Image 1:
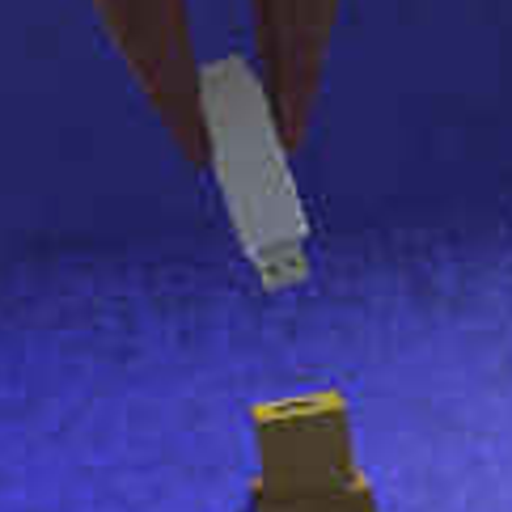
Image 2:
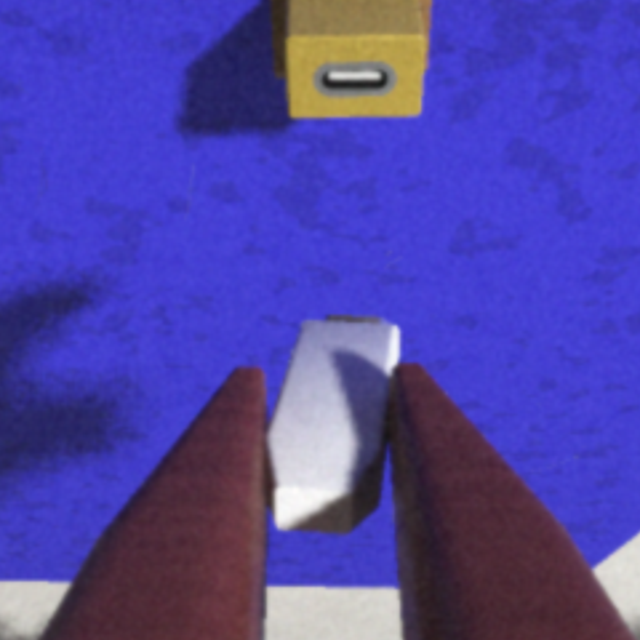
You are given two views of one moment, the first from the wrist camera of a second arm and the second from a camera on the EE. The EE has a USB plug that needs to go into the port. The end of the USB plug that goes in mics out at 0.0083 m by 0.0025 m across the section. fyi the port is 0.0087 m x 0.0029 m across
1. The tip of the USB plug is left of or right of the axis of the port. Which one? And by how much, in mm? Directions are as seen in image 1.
1.4 mm right
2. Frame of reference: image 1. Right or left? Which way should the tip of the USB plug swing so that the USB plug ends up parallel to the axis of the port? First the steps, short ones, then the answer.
Tip at [288, 285]
30 mm back along its center line: [234, 115]
If it were straight, that would be at [262, 107]
The difference has a component of 29.3 px left
At about 5.83 px/mm, that's 29.3 / 5.83 = 5.0 mm
Its back end leans asin(5.0 / 30) = 10° that way, so its tip points right
Answer: Left
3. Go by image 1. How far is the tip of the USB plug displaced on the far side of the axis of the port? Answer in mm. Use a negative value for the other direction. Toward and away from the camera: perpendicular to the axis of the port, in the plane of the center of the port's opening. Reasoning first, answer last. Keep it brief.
Image 1: tip at [288, 285], port at [297, 405]
Image 2: tip at [355, 323], port at [354, 79]
Let g be the gap along the axis, d the offset away from image 1's camera, and s the offset to the right in image 1
s ≈ 1.4 mm
In image 1 it looks 21.0 mm out along the axis: 0.96 g + 0.28 d = 21.0
In image 2 it looks 29.1 mm out along the axis: 0.51 g - 0.84 d + 0.16 s = 29.1
Solving: g = 27.1 mm, d = -17.9 mm
Answer: -17.9
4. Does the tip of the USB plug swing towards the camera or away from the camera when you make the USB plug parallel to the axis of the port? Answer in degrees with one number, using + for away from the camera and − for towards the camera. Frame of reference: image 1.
16
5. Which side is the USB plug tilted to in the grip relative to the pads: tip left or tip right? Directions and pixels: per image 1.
Right
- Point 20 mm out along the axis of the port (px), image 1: [283, 303]
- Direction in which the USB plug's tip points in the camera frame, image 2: [0.11, -0.49, 0.87]
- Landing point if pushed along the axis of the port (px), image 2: [349, 192]
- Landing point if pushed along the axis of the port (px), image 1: [309, 431]
